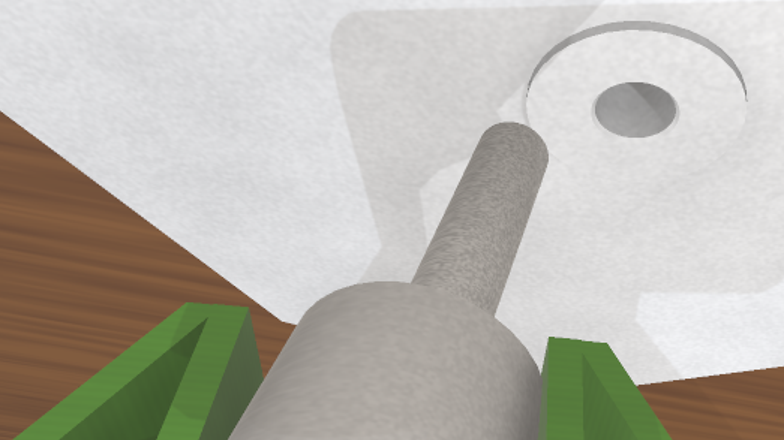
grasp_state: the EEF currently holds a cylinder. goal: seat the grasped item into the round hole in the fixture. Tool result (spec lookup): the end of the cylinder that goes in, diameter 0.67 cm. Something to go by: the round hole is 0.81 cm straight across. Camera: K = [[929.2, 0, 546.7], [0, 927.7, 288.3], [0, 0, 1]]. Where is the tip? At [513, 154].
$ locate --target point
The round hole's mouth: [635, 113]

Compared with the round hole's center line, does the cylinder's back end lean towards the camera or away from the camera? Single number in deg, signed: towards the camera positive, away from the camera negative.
+19

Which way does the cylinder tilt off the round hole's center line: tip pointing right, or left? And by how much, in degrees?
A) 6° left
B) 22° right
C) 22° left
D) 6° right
D

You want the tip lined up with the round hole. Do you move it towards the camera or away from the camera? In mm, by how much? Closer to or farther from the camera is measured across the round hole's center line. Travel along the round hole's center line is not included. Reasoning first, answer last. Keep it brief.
Tip at [513, 154], round hole at [635, 113]
Gap along the axis ≈ 8.7 mm
Pushed straight in, it lands at [522, 86]
Its miss has a component of 17.5 px towards the camera
Scale that way ≈ 7.07 px/mm
Offset = 17.5 / 7.07 = 2.5 mm
Answer: away, 2.5 mm

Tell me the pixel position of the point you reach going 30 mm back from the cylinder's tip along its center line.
[422, 373]

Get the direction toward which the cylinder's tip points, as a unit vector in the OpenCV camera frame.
[0.18, -0.61, 0.77]

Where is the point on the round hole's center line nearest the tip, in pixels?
[631, 181]
